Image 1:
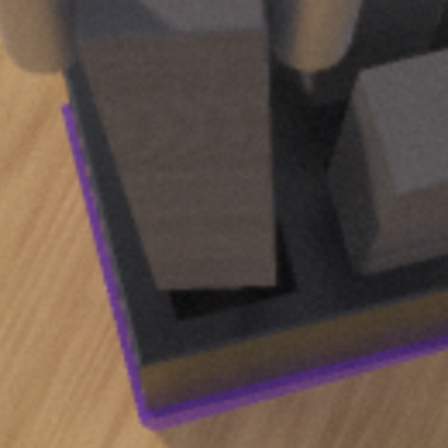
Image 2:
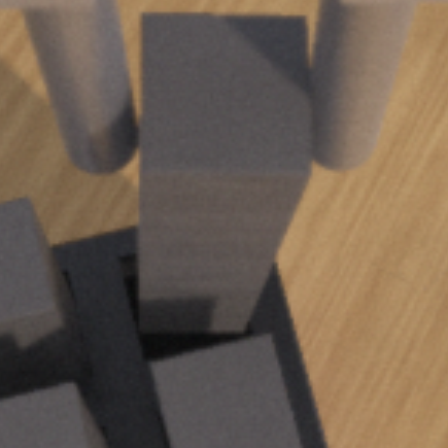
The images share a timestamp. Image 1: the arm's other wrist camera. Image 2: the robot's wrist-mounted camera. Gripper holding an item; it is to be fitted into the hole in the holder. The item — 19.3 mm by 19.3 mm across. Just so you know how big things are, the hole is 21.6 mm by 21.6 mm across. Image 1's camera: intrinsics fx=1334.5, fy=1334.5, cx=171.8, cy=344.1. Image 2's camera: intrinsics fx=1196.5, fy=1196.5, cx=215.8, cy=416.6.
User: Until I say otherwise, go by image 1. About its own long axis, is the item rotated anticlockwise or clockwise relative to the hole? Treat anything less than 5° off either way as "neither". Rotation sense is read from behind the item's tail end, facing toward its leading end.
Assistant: clockwise

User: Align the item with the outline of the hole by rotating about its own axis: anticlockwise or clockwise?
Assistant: anticlockwise
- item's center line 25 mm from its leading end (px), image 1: (205, 174)
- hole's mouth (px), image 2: (185, 295)
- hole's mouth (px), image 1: (222, 247)

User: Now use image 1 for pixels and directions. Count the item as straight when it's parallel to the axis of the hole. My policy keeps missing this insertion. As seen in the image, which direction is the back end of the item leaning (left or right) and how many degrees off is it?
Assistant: Left, 5 degrees

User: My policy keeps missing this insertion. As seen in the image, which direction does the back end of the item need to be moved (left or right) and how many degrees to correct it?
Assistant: Right, 5 degrees
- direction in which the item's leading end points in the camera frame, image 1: [0.09, 0.26, 0.96]
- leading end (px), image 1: (215, 232)
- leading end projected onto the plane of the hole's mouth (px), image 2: (191, 296)
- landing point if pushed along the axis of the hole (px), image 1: (214, 247)
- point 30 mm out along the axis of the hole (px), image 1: (227, 193)
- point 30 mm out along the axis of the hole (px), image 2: (178, 242)
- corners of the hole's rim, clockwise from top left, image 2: (117, 257), (225, 231), (253, 334), (143, 362)

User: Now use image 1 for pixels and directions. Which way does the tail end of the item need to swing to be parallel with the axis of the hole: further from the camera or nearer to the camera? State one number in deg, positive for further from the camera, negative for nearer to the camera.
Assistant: -3

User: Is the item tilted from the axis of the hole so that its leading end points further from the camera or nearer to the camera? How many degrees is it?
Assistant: 3° nearer
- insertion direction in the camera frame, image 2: [0.01, 0.20, 0.98]
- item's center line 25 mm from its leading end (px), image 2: (197, 242)
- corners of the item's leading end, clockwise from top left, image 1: (156, 180), (272, 175), (275, 286), (157, 290)
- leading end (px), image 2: (190, 281)

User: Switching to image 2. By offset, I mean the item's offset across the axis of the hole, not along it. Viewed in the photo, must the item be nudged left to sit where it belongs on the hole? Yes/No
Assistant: Yes

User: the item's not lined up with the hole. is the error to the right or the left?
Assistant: to the right

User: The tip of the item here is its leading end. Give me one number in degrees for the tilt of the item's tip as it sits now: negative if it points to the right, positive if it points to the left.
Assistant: +4°

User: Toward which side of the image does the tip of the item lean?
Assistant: Left
